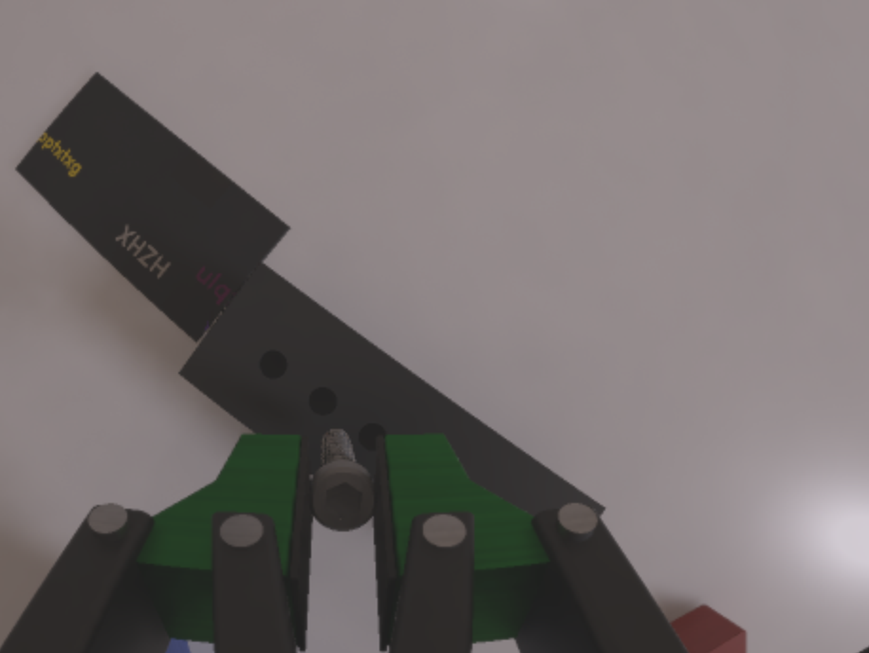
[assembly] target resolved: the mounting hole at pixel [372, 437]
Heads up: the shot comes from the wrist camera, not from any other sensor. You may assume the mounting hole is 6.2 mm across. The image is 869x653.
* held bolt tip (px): x=336, y=442
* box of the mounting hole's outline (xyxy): [358, 423, 386, 450]
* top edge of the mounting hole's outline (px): x=372, y=423
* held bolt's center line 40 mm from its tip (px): x=343, y=498
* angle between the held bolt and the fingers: 30°
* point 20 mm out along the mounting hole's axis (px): x=378, y=455
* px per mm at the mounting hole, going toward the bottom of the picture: 4.5
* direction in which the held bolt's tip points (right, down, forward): [-0.03, 0.11, 0.99]

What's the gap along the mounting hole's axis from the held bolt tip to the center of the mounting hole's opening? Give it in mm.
Hard to tell when looking along the axis: roughly 1 to 14 mm. A look from the side would help.
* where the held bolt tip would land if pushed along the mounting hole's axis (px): x=336, y=436

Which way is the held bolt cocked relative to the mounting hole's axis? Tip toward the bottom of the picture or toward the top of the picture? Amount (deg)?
up, 1°

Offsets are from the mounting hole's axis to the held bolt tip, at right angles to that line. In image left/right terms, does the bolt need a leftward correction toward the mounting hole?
No

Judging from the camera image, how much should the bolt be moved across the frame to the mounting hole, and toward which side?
7.8 mm toward the right

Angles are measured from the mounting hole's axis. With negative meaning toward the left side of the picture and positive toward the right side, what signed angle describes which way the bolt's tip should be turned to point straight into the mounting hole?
+2°
